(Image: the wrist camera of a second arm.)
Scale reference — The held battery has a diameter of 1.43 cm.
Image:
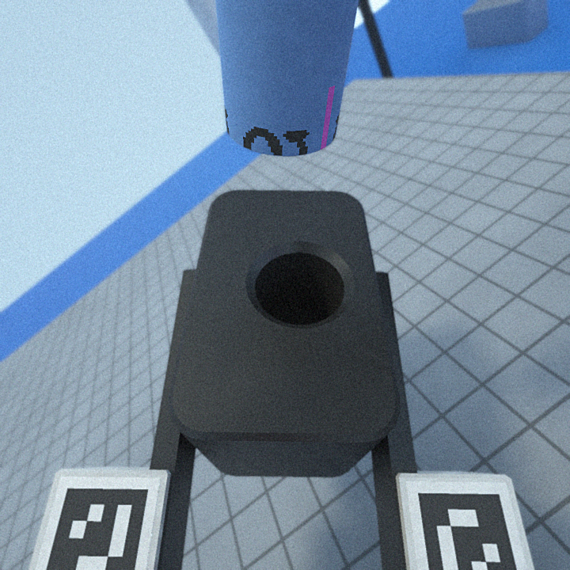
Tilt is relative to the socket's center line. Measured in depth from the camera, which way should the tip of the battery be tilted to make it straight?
Away from the camera
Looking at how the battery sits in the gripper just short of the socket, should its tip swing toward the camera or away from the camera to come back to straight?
Its tip should swing 4° away from the camera.
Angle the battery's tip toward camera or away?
away
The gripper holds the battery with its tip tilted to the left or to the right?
The tip is tilted to the left.
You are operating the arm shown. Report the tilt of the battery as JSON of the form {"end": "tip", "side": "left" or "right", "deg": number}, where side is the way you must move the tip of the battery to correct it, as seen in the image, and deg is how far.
{"end": "tip", "side": "right", "deg": 2}
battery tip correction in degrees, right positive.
2
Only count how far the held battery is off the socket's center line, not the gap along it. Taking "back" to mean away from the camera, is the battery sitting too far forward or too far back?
too far back
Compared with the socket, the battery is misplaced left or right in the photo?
Left
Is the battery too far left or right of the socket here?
left
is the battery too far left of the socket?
yes
